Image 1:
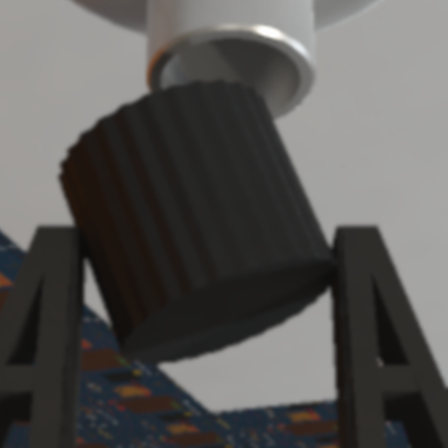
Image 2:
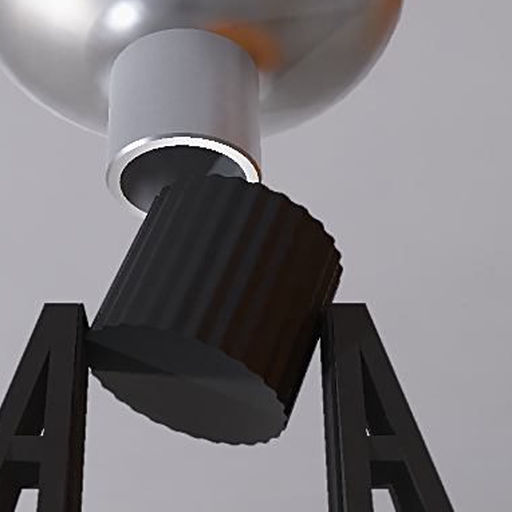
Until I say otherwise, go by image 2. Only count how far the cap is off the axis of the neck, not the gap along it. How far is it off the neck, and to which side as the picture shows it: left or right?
7.6 mm to the right

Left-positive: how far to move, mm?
7.6 mm

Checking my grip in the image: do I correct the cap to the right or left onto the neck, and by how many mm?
Left, 7.6 mm

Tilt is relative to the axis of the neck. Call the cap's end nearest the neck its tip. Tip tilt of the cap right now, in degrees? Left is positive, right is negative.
-20.5°

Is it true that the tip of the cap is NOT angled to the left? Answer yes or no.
yes

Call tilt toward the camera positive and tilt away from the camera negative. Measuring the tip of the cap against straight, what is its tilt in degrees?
-4.6°

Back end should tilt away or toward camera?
away
